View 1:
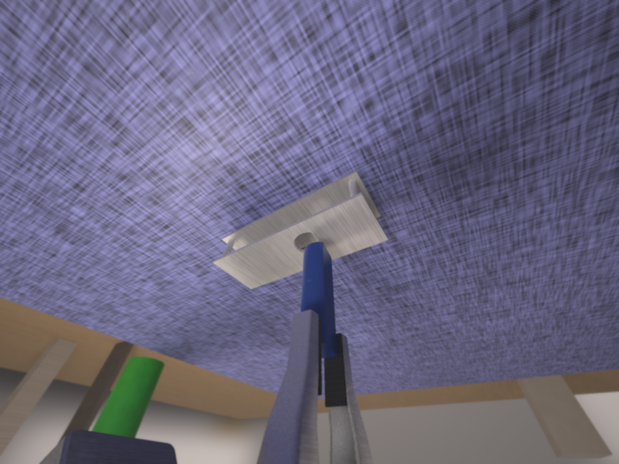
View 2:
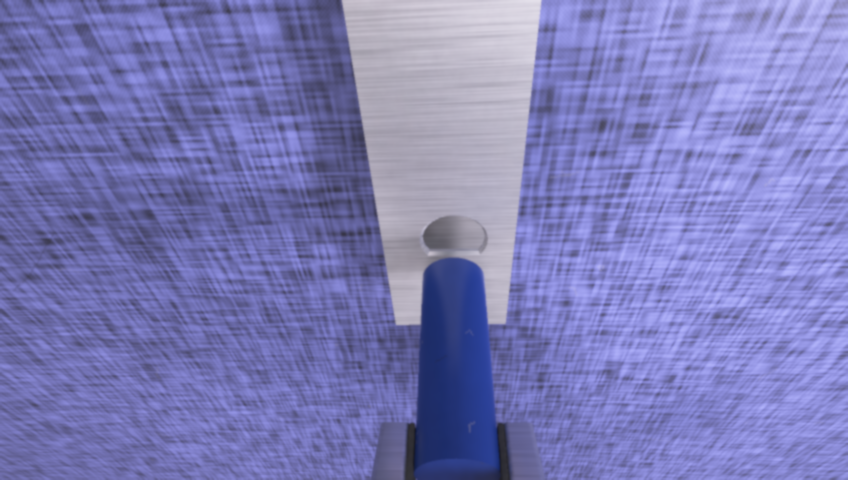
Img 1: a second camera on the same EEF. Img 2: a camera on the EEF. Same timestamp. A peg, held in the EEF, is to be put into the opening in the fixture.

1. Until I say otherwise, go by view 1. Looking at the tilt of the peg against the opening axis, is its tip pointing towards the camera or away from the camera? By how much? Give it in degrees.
0°

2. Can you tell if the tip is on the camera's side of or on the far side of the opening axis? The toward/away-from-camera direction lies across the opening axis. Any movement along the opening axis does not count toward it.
camera's side

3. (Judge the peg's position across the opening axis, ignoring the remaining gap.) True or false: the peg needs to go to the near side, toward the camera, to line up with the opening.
False

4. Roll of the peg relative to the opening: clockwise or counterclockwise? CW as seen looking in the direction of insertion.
clockwise
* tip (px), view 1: (319, 252)
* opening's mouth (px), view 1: (309, 243)
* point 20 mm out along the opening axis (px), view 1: (309, 268)
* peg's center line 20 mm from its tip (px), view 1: (319, 279)
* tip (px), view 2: (453, 278)
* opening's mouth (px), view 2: (453, 240)
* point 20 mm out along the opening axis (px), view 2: (454, 290)
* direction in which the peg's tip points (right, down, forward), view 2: [0.03, -0.70, 0.72]
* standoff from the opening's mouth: 10.0 mm
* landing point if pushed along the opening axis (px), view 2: (452, 255)
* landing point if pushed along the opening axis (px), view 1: (318, 240)

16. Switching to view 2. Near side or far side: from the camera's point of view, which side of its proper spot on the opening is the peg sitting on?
Far side
